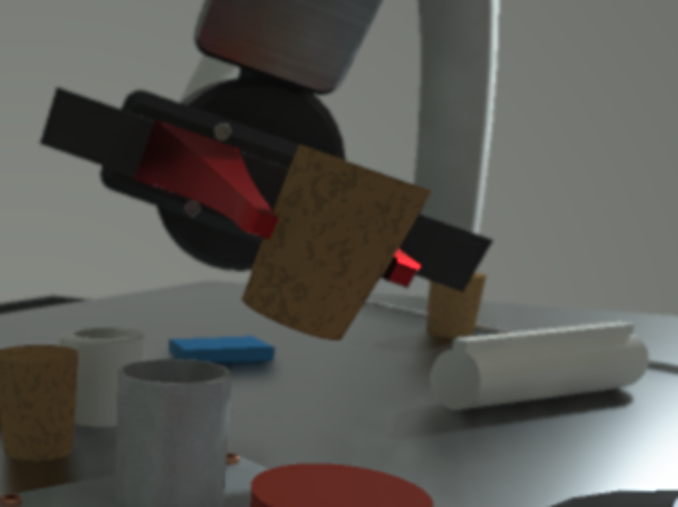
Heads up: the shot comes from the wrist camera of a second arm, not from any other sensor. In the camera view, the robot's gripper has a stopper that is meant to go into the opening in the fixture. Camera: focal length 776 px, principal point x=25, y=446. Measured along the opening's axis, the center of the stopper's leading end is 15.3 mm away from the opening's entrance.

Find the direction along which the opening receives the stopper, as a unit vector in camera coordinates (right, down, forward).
[0.02, 0.95, 0.32]
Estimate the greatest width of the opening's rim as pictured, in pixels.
102
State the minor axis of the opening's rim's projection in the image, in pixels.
23
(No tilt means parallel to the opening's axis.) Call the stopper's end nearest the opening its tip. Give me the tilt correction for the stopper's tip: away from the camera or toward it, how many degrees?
Toward the camera, 4°
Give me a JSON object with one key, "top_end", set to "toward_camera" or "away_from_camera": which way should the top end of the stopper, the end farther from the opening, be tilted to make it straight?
{"top_end": "away_from_camera"}
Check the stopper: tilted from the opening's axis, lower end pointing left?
yes
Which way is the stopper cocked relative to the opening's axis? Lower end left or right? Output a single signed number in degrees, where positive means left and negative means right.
+20
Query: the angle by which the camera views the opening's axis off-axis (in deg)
77
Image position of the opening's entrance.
x=174, y=370
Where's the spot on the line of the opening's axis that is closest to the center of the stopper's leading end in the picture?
x=176, y=303
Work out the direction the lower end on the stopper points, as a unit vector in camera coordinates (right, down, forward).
[-0.30, 0.85, 0.43]
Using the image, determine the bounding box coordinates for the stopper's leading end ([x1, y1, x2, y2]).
[241, 296, 341, 340]
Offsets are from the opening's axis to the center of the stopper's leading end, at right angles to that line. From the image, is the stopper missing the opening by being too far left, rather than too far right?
No
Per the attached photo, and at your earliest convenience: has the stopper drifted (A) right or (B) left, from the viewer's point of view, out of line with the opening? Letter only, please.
A
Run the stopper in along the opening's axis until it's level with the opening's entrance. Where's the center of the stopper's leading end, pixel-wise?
x=284, y=393
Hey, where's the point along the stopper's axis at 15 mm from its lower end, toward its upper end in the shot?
x=326, y=244
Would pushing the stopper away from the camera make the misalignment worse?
No
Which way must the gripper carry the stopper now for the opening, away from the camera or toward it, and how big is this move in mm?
Away from the camera, 17 mm.
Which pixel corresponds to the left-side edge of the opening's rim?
x=123, y=368
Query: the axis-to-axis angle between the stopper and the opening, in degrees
21
